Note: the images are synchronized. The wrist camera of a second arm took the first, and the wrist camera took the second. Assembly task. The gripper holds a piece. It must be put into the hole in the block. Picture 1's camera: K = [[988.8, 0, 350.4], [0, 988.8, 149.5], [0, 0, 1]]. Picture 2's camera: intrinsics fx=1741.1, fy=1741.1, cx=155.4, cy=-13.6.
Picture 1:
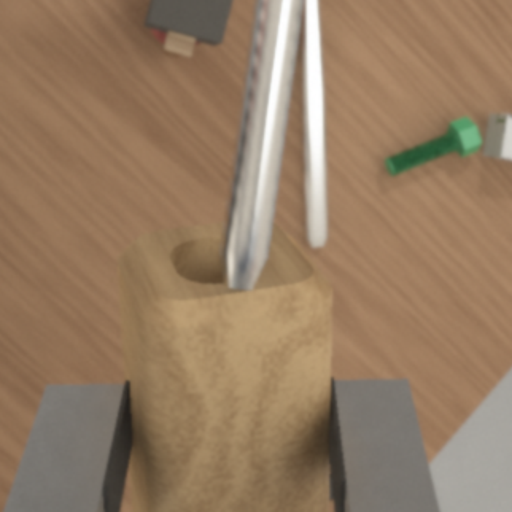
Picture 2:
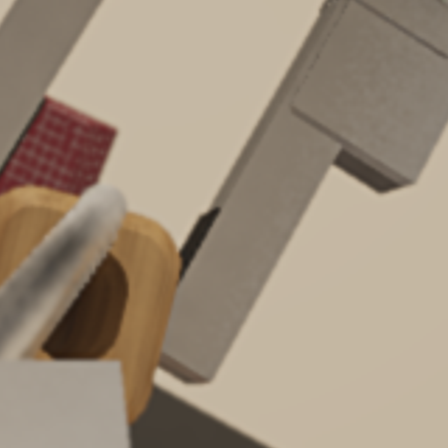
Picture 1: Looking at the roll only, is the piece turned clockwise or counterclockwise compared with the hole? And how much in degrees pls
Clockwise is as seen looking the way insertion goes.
clockwise, 9°
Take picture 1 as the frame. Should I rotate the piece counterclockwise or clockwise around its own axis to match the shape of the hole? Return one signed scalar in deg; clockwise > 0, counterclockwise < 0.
-9
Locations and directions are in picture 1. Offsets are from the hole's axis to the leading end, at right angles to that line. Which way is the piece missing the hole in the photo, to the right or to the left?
It's missing it to the right.
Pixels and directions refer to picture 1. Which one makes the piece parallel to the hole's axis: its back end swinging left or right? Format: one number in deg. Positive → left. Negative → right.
9
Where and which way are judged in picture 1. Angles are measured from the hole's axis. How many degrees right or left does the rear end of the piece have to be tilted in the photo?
9° left.
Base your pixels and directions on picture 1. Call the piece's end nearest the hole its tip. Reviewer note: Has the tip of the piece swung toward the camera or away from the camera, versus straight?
The tip has swung 23° toward the camera.
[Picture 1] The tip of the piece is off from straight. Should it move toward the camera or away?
away
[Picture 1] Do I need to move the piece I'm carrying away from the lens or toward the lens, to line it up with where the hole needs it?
I need to move it away from the lens.
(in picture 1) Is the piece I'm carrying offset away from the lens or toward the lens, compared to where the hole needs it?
It's offset toward the lens.
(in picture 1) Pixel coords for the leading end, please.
[238, 287]
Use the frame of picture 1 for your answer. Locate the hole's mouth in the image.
[214, 259]
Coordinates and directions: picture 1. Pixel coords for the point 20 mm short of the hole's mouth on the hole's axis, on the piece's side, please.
[210, 108]
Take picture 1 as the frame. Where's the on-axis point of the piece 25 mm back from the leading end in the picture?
[268, 78]
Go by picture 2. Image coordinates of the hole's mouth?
[80, 304]
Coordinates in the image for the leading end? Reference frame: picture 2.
[103, 213]
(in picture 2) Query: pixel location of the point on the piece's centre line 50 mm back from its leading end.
[11, 329]
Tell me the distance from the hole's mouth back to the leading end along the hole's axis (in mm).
1.1 mm
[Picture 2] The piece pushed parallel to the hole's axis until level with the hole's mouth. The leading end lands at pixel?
[102, 213]
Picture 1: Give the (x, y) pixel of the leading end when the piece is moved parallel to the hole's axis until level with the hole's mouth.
[238, 296]
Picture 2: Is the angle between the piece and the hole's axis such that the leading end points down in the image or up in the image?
up
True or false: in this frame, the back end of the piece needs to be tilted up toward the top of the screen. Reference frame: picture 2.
True
